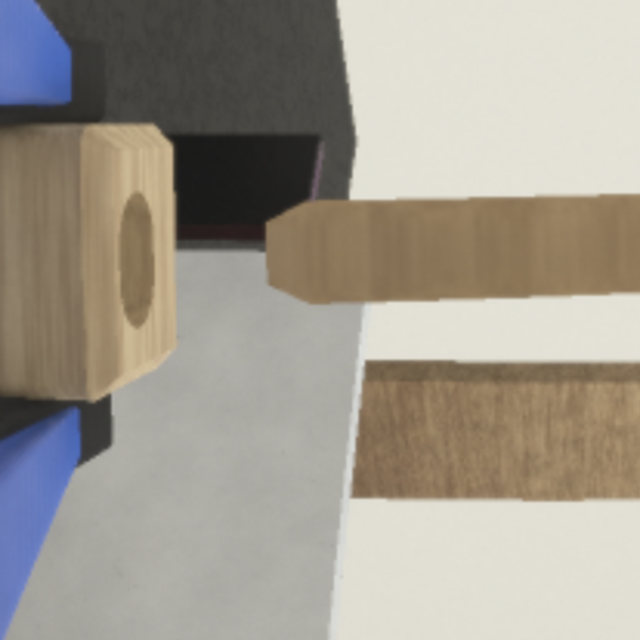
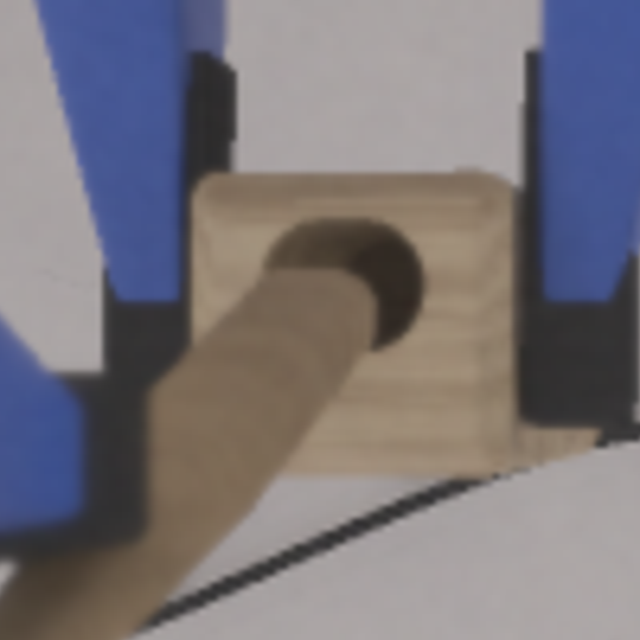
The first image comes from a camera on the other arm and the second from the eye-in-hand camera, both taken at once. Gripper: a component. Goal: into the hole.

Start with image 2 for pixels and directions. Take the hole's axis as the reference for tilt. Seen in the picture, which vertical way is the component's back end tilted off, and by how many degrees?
Down, 12.6°

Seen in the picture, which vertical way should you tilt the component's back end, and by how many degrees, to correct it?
Up, 12.6°

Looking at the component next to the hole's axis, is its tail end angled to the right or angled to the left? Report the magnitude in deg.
Right, 0.7 deg

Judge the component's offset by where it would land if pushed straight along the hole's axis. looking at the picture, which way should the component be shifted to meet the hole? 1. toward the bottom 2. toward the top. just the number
2
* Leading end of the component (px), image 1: [266, 253]
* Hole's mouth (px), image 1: [137, 260]
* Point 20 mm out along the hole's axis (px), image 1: [340, 263]
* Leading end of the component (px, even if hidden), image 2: [320, 306]
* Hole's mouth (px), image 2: [341, 285]
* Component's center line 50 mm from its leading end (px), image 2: [176, 476]
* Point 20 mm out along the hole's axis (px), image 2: [292, 276]
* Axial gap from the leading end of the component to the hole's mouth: 12 mm
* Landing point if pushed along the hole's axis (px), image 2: [350, 310]
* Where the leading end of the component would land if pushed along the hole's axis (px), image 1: [143, 251]

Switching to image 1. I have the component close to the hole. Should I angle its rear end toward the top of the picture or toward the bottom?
Bottom

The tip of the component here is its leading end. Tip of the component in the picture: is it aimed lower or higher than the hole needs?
lower

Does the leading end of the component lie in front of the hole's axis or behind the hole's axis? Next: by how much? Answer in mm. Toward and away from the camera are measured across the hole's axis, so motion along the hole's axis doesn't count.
Behind, 2 mm

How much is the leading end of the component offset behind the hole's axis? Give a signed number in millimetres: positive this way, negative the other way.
2

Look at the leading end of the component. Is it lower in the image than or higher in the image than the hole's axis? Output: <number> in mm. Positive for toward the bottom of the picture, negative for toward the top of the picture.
-1

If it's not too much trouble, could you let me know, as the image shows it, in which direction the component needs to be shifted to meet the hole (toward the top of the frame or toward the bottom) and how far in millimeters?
Toward the bottom of the frame, 1 mm
